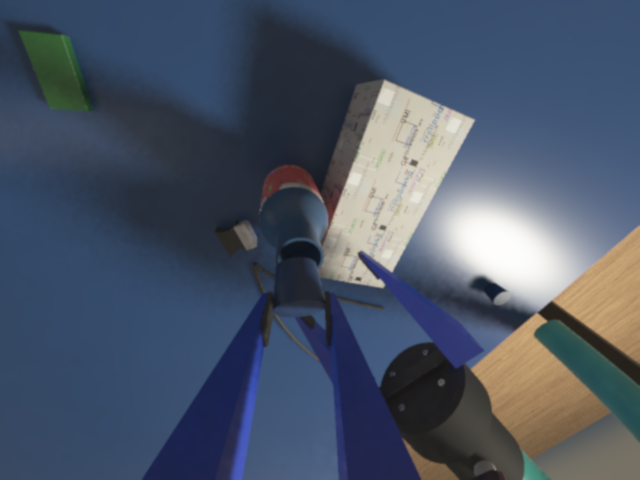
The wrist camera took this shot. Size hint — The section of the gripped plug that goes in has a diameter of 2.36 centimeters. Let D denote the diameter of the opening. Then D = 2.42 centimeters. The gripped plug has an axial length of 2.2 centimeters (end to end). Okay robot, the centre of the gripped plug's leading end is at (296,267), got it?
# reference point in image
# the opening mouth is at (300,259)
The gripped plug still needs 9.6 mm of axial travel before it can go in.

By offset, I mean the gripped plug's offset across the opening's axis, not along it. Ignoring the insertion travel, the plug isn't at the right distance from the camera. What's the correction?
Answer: Move it farther from the camera.
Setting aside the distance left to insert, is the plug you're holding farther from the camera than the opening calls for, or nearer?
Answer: Nearer
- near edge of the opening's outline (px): (297,240)
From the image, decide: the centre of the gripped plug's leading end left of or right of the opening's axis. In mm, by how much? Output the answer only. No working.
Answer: left, 2.7 mm
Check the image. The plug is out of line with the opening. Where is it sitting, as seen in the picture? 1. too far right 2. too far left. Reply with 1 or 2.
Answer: 2
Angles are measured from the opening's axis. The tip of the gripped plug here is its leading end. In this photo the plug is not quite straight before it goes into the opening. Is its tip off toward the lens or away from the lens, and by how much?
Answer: Toward the lens, 28°
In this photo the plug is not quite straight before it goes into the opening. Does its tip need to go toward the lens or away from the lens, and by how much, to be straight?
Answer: Away from the lens, 28°
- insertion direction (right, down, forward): [-0.15, -0.49, 0.86]
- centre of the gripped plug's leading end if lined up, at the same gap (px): (301,269)
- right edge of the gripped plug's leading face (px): (316,264)
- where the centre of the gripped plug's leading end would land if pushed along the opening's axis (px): (294,257)
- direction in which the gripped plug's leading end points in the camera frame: [-0.13, -0.84, 0.53]
